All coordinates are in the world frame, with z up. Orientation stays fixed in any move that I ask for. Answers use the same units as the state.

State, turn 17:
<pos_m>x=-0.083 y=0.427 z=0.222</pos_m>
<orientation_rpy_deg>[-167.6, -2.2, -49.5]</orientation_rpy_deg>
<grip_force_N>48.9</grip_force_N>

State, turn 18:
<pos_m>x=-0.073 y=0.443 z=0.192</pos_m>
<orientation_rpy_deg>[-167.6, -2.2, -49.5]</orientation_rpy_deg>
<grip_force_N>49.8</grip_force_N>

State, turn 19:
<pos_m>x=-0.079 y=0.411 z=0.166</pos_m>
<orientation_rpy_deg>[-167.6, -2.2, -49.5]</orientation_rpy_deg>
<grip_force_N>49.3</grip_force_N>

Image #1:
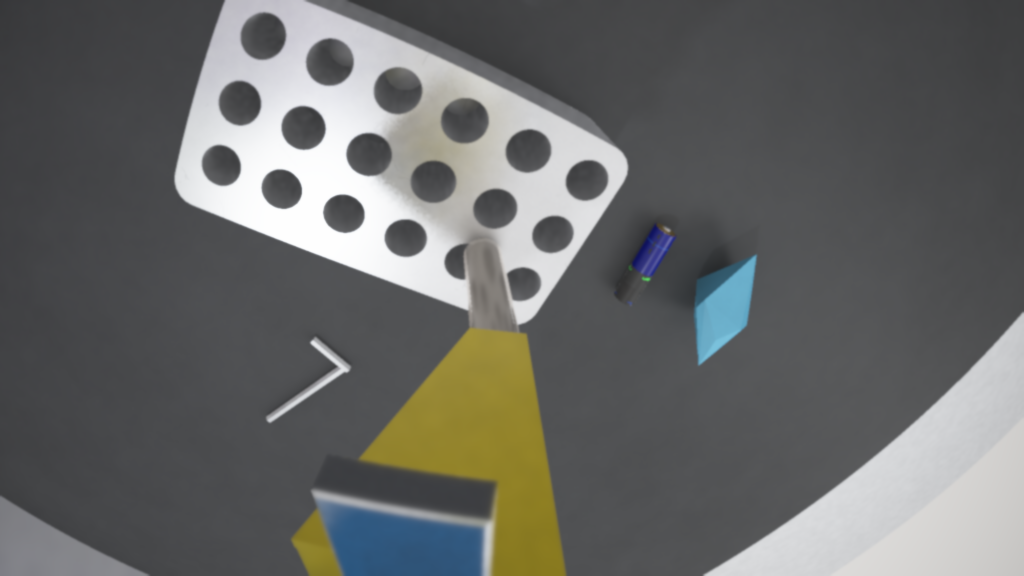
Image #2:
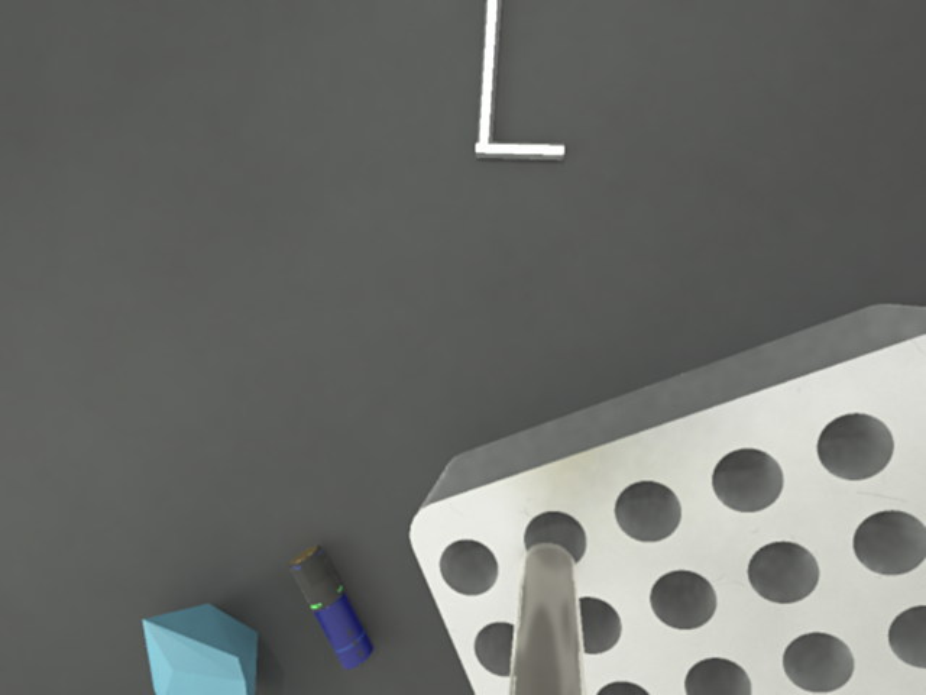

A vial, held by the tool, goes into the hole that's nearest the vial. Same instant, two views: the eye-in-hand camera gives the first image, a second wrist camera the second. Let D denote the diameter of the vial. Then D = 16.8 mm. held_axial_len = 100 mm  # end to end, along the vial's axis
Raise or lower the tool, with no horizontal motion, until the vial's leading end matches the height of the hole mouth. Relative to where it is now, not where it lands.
x=0.000 y=0.000 z=0.000
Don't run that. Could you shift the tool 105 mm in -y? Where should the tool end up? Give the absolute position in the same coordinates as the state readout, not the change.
x=-0.079 y=0.306 z=0.166
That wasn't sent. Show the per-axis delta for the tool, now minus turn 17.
x=0.004 y=-0.016 z=-0.056
